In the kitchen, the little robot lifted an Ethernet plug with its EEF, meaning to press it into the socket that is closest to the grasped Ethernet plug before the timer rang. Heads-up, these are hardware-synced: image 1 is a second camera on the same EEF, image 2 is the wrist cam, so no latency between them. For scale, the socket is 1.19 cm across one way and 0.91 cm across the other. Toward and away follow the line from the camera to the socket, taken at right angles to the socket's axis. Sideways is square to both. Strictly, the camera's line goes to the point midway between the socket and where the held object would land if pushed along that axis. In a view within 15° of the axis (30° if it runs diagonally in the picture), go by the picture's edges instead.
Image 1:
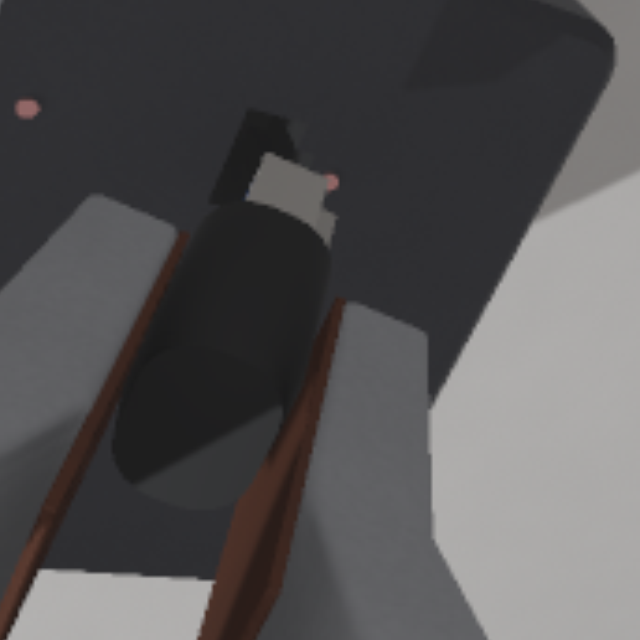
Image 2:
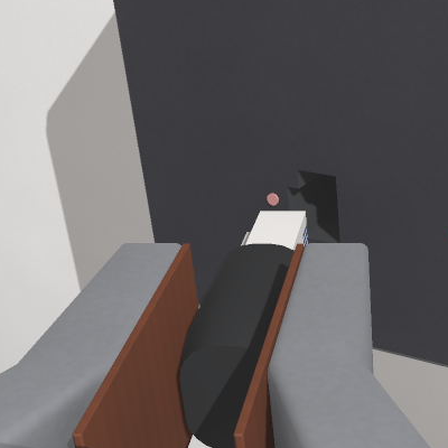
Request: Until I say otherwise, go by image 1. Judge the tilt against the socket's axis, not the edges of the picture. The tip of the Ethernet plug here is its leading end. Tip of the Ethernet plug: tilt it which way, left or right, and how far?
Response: 18° to the left

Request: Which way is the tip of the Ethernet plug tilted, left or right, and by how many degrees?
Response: Right, 18 degrees

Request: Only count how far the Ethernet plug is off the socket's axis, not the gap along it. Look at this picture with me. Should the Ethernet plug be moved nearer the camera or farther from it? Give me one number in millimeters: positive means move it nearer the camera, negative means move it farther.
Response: -1 mm

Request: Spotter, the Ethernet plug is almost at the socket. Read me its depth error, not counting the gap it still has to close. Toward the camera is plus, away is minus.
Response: +1 mm

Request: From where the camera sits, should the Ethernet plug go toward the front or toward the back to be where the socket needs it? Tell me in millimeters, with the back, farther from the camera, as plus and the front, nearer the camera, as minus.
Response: +1 mm

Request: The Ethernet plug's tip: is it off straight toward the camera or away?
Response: Away, by 15°.

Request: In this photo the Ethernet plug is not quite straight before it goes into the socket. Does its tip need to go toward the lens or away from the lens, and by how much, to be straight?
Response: Toward the lens, 15°

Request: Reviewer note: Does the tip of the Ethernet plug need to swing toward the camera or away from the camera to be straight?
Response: The tip needs to swing 15° toward the camera.
